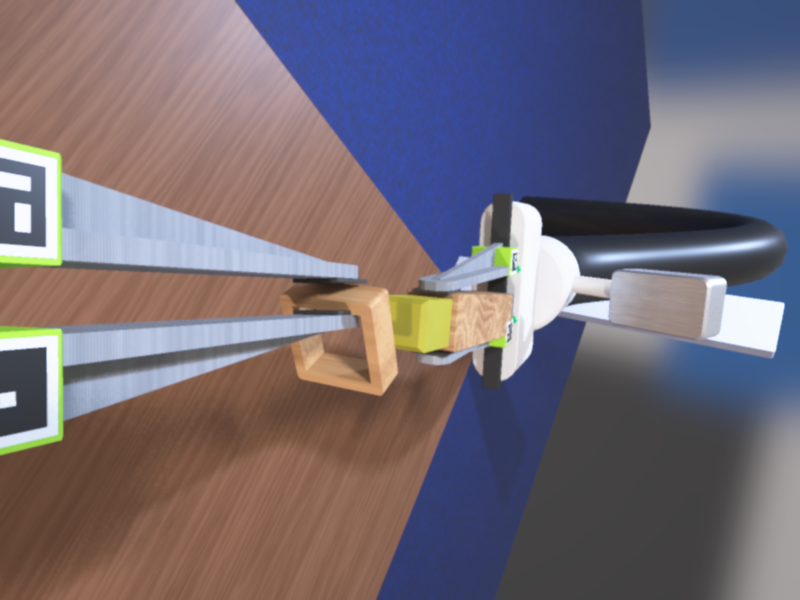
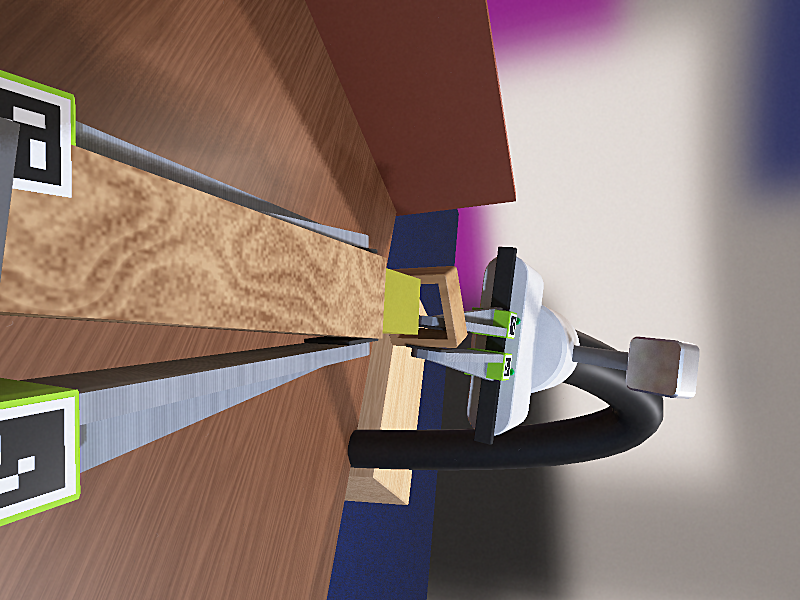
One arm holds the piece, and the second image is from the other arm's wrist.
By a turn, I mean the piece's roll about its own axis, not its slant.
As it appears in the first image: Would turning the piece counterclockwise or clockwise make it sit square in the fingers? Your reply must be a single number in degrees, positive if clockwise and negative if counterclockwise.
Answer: -7

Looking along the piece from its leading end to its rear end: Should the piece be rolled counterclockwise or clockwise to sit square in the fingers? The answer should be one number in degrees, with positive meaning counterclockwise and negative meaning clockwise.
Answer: -7

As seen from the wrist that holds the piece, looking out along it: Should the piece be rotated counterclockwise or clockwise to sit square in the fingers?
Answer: counterclockwise
